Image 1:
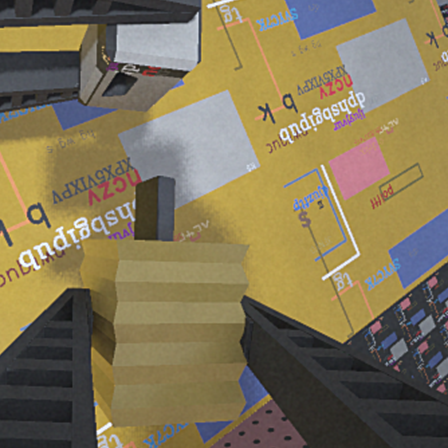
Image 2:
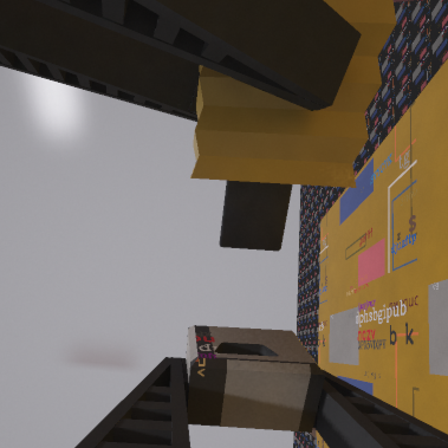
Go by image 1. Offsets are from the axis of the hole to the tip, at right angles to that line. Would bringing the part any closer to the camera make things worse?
No
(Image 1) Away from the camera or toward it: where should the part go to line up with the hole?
Toward it
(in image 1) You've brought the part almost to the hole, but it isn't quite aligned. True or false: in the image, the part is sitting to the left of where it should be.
False
